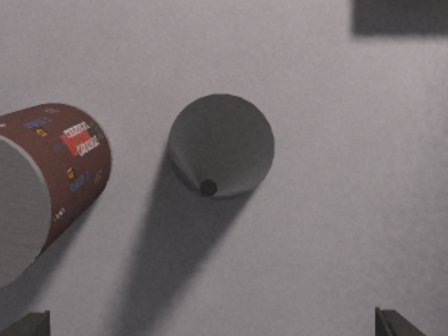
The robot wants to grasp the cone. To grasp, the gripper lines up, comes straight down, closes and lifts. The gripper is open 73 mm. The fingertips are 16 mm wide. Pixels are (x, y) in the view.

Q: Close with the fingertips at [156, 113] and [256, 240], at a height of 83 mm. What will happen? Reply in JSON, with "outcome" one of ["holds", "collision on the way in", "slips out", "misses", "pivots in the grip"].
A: {"outcome": "holds"}
